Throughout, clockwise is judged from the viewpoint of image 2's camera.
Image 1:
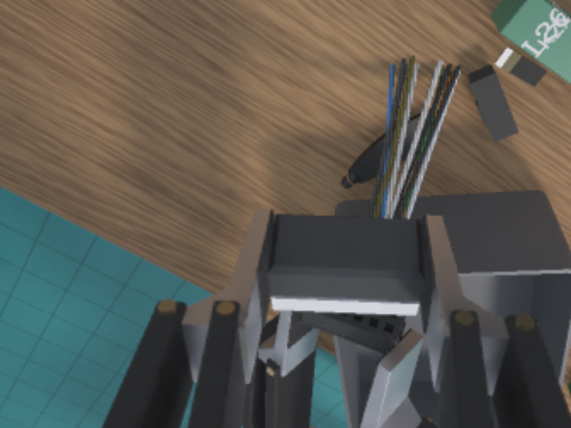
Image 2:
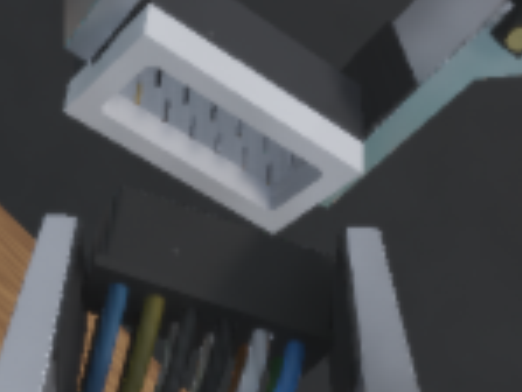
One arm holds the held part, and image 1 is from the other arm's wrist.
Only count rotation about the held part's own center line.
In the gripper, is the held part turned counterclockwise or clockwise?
clockwise
